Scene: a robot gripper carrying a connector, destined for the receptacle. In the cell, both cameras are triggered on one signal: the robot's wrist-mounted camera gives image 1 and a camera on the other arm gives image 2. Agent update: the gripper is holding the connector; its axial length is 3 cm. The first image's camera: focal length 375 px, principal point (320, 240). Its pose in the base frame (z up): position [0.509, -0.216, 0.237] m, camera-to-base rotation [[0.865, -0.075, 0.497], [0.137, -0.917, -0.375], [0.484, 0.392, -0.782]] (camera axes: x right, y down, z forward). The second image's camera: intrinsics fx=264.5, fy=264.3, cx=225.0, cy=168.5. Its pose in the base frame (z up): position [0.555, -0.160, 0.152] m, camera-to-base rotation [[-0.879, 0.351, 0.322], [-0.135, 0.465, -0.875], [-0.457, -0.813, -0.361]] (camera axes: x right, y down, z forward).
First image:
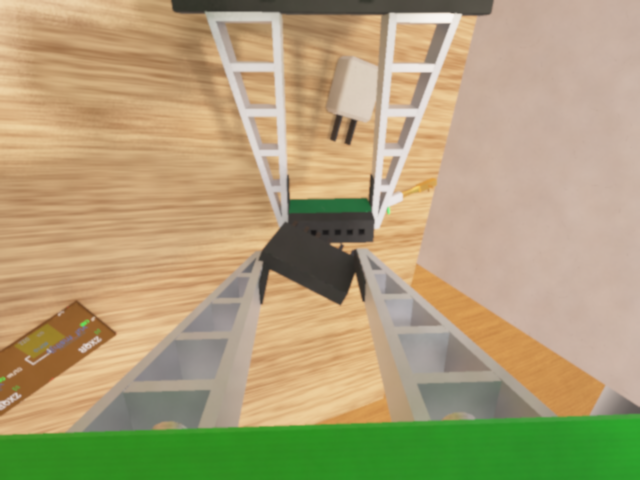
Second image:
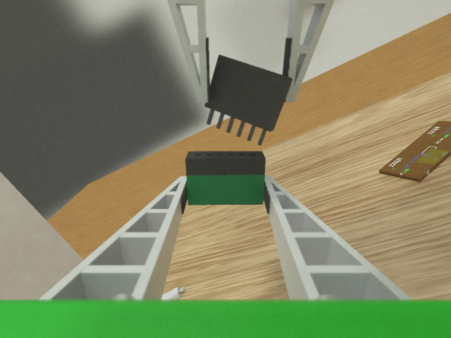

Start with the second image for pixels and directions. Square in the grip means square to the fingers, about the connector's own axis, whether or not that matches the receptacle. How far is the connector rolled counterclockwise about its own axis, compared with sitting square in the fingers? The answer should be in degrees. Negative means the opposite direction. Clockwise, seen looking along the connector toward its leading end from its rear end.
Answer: -22.7

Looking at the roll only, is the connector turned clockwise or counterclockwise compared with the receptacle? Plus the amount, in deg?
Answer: clockwise, 22.6°

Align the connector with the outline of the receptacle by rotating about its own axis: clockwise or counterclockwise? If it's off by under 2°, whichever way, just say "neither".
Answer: counterclockwise

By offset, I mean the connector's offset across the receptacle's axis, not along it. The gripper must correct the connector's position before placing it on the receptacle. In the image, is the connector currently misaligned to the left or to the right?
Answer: To the right

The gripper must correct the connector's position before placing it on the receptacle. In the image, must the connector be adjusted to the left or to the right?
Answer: To the left

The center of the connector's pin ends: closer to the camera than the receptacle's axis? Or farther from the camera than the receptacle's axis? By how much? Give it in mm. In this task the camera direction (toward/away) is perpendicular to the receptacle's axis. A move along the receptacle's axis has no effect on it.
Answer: closer, 3.7 mm

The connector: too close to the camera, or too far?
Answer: Too close

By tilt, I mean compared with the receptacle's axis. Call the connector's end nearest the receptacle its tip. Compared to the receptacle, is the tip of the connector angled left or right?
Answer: Left.

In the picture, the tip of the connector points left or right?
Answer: left

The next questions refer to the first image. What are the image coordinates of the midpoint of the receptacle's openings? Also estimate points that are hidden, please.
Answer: (331, 232)

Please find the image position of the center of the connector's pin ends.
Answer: (324, 237)

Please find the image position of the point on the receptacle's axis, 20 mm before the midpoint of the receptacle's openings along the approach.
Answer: (334, 257)

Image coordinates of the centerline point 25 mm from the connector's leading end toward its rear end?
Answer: (305, 271)

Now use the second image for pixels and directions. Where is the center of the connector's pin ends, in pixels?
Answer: (233, 134)

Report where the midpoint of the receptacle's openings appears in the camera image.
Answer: (225, 154)

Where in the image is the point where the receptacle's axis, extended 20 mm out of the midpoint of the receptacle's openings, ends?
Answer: (225, 111)

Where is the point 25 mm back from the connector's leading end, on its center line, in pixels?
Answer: (251, 77)

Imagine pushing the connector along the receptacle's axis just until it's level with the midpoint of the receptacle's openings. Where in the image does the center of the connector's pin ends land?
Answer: (232, 156)

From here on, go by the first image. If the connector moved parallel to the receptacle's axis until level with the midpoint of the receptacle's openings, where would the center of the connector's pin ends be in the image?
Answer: (323, 224)

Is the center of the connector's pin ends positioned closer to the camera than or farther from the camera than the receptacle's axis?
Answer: closer

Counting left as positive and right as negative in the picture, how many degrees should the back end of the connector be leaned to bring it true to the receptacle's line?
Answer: -17.3°

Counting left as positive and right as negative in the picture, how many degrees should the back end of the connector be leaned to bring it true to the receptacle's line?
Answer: -17.3°
